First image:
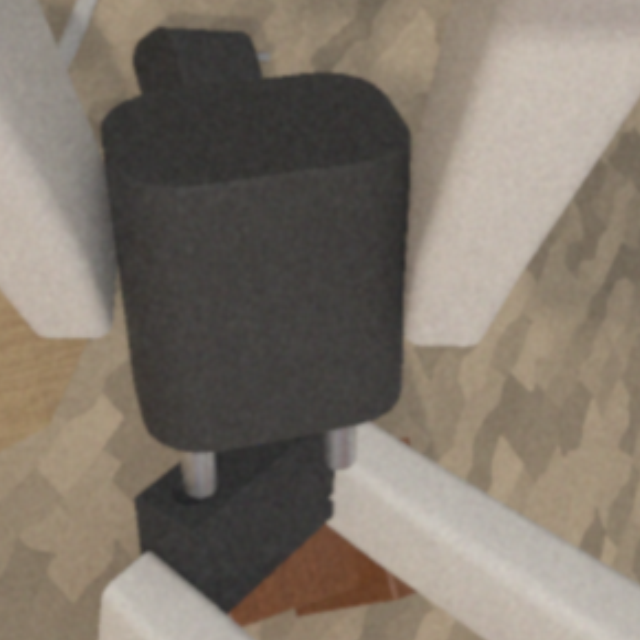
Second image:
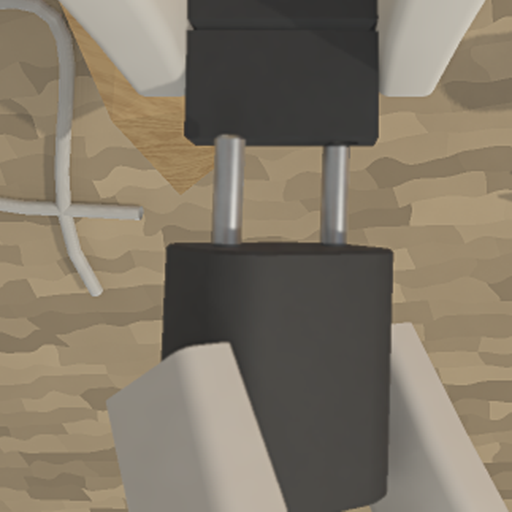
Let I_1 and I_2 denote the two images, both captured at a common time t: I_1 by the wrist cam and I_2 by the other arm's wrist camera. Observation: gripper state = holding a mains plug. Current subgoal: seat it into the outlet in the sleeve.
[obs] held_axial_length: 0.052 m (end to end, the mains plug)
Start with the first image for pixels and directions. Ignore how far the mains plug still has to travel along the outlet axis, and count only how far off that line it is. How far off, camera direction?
5 mm too close to the camera.
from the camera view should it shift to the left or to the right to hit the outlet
to the left
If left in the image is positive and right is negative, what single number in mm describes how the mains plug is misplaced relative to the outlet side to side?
-4 mm
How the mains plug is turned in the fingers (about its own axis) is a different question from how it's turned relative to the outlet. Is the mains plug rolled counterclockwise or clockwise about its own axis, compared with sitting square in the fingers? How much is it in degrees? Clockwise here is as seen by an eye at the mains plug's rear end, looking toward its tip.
counterclockwise, 16°
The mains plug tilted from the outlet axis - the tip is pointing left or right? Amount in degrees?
right, 1°
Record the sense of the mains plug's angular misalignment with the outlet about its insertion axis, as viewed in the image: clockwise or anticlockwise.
clockwise
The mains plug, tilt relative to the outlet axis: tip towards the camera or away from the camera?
towards
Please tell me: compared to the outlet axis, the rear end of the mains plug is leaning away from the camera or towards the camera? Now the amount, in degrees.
away, 3°
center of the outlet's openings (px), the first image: (238, 452)
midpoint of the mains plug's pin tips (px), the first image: (271, 475)
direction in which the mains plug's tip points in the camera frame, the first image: [0.00, 0.78, 0.62]
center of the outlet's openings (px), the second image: (283, 142)
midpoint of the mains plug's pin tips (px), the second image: (285, 140)
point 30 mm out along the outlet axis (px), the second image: (281, 337)
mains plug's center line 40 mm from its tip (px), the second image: (275, 412)
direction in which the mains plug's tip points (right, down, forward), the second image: [0.03, -1.00, 0.08]
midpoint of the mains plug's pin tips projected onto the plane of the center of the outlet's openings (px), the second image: (285, 137)
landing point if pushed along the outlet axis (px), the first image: (271, 476)
